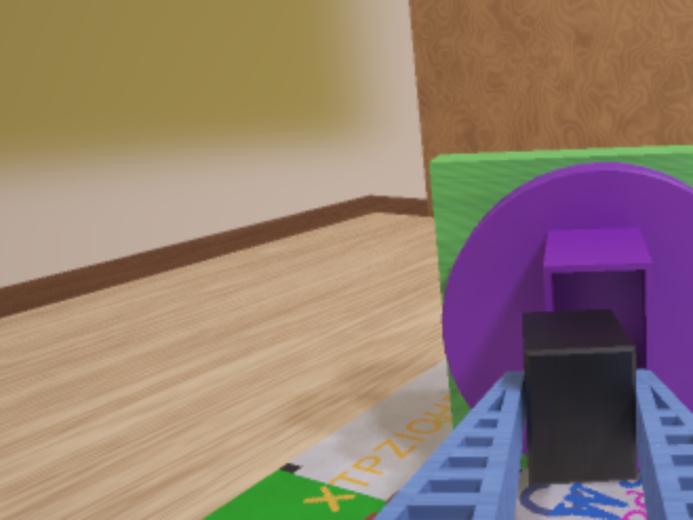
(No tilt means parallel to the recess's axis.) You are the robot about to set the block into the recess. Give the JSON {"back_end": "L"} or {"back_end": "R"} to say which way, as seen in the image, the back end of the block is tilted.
{"back_end": "R"}
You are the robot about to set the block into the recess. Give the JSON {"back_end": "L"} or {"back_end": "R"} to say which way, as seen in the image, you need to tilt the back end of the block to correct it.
{"back_end": "L"}
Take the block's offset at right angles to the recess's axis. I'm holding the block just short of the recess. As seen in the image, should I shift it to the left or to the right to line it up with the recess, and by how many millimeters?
To the right, 9.3 mm
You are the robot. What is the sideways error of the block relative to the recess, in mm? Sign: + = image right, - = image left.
-9.3 mm
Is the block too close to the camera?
No.
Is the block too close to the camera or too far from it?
Too far
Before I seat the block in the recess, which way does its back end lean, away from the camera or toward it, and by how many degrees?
Toward the camera, by 8 degrees.
